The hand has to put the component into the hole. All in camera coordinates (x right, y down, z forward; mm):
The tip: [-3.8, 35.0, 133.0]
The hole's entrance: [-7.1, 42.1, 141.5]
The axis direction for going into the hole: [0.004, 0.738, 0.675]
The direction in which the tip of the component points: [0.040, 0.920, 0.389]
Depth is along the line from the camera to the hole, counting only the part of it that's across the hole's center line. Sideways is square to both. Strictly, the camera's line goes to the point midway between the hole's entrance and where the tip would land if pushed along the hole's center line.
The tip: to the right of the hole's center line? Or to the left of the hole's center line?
Right
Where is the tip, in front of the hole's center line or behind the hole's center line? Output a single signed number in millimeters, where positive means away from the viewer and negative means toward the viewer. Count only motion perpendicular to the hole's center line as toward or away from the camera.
-2
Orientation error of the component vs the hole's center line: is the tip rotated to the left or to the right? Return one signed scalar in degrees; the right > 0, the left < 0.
1
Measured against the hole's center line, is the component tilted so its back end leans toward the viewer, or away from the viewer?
Away
